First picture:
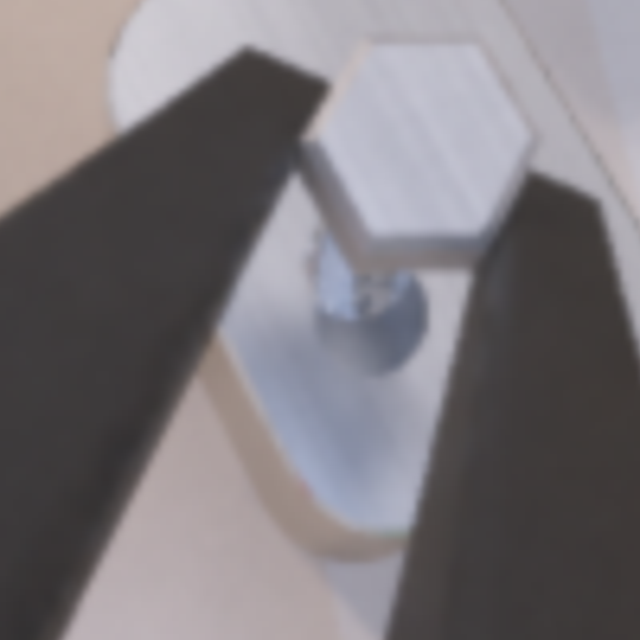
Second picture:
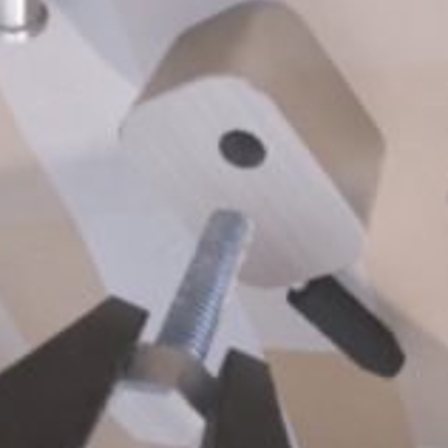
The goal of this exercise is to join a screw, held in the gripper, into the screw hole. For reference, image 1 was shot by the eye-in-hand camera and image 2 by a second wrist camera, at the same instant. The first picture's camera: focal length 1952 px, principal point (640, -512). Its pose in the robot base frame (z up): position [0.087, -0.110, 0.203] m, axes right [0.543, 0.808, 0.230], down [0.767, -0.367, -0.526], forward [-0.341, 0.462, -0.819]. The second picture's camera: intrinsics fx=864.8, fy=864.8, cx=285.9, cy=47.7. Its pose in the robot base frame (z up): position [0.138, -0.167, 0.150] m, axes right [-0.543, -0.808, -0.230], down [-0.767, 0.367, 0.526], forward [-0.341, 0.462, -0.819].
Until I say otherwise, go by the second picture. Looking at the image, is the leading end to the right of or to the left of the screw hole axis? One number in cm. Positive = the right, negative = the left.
0.3

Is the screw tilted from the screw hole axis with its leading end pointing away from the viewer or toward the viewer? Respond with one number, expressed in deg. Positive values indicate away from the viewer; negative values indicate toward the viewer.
0
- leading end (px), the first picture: (356, 264)
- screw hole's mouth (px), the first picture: (373, 316)
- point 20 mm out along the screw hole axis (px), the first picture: (404, 268)
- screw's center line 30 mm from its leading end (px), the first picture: (409, 167)
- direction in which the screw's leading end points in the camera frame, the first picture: [-0.23, 0.53, 0.82]
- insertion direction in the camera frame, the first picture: [-0.23, 0.53, 0.82]
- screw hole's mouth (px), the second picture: (242, 149)
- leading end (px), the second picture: (231, 224)
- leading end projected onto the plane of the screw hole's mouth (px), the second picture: (260, 153)
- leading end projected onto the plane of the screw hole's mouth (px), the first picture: (330, 310)
